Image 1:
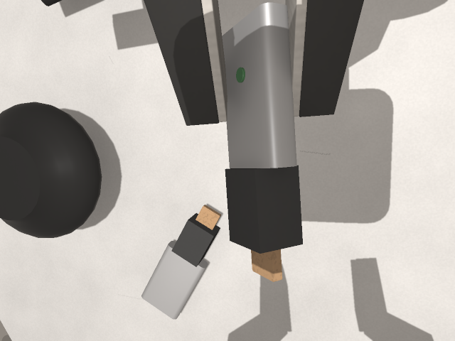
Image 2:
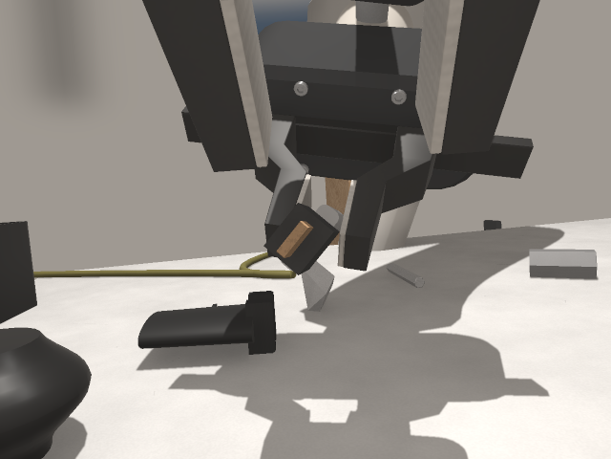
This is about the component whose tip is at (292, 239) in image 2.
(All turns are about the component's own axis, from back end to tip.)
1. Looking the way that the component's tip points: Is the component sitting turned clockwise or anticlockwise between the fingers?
anticlockwise
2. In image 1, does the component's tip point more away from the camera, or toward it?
away
